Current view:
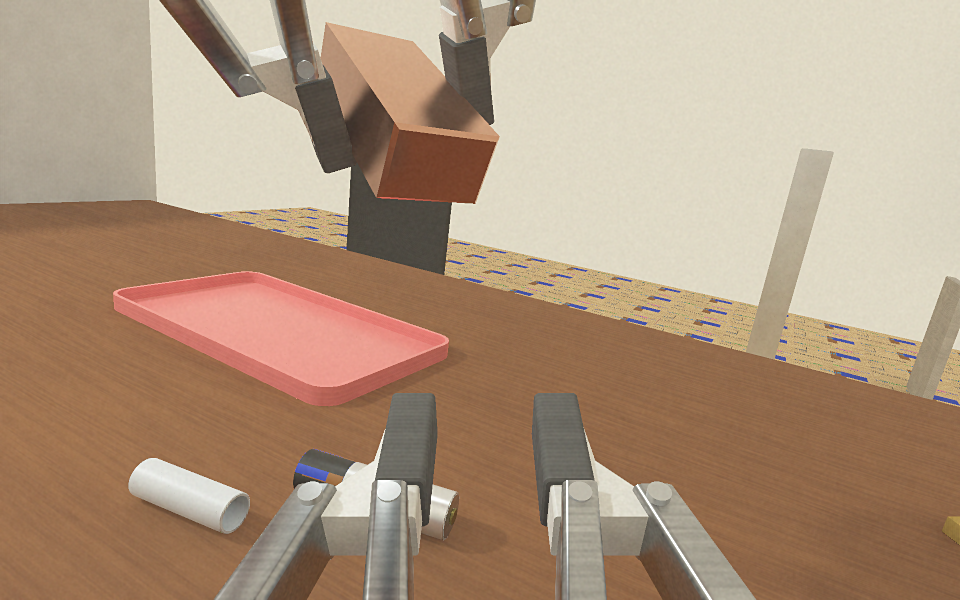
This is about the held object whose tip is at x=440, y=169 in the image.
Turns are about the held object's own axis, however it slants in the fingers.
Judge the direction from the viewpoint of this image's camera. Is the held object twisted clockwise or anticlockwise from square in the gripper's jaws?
Clockwise
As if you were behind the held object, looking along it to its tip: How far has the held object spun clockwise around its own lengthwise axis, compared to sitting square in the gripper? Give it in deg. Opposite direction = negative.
-25
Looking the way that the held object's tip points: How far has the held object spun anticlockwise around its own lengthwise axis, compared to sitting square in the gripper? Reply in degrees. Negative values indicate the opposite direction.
25
